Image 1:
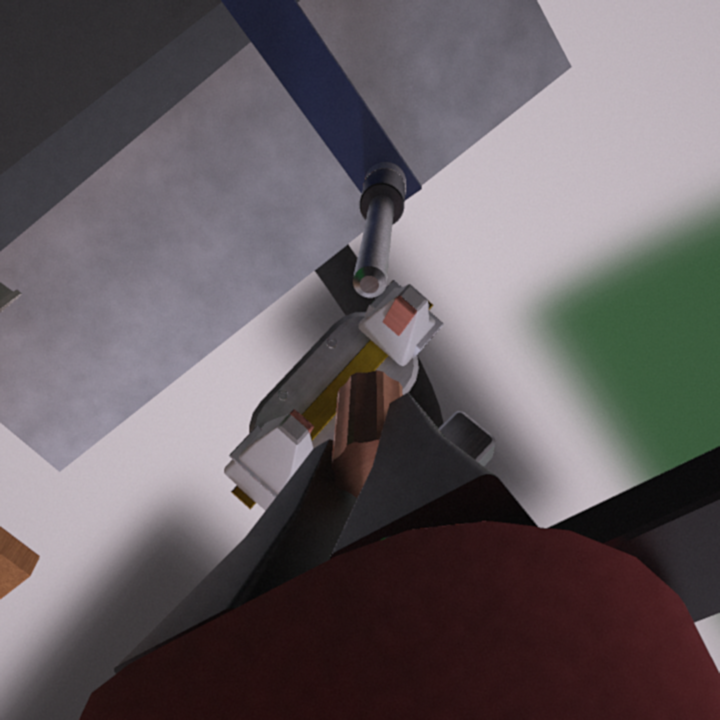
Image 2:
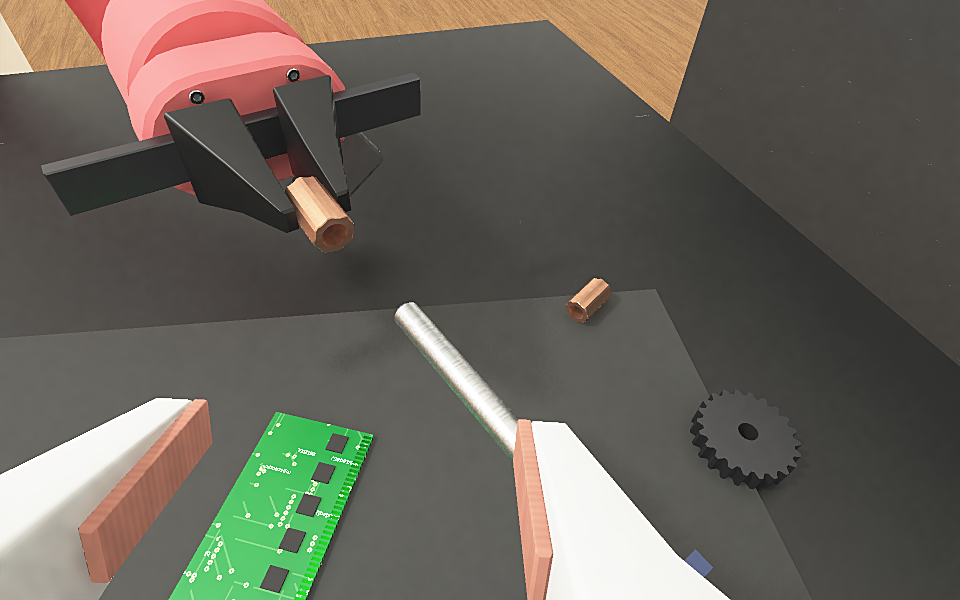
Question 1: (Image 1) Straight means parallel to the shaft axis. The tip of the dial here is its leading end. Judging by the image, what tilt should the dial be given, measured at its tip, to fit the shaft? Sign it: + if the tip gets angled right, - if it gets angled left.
3°
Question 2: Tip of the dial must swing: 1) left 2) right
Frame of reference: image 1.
2
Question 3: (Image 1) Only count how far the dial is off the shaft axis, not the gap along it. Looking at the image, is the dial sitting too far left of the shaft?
No
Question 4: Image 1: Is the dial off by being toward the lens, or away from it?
Away from the lens, 13.1 mm.
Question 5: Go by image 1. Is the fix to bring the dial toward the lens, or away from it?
Toward the lens, 13.1 mm.
